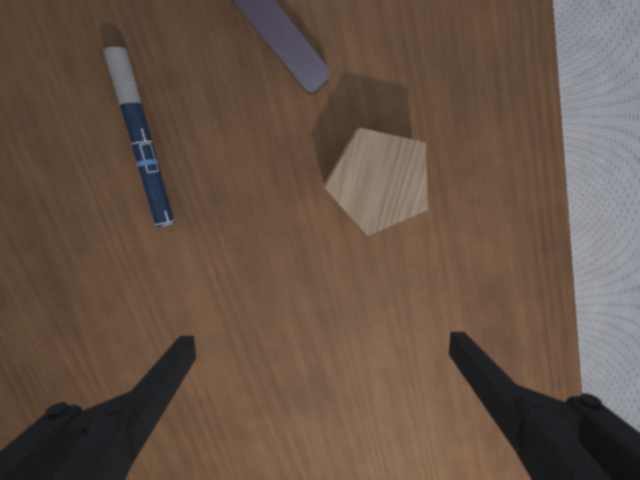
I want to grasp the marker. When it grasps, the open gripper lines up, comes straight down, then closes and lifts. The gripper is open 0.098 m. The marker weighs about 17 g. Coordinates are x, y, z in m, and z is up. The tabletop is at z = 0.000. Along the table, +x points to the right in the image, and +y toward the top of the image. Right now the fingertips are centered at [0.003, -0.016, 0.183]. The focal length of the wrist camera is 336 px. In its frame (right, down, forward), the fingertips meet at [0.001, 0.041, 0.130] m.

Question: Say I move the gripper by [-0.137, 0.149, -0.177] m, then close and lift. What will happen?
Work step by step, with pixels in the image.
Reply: Open fingertips: [83, 56] and [207, 55]
Their height above the table: 0.005 m
Way in: clear.
The fingers overlap it by 0.011 m from their tips.
Width at the pads: 0.015 m
Once gripped, the pads press on it head-on.
Weight: about 17 g
Center of mass: [141, 142], 0.067 m horizontally from the middle of where it's gripped
The pads can hold that.
Answer: It's held firmly, and lifts cleanly.

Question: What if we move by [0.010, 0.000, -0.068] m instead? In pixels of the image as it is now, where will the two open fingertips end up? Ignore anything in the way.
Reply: [254, 283] and [421, 281]

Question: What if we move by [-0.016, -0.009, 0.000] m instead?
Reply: [156, 368] and [406, 364]
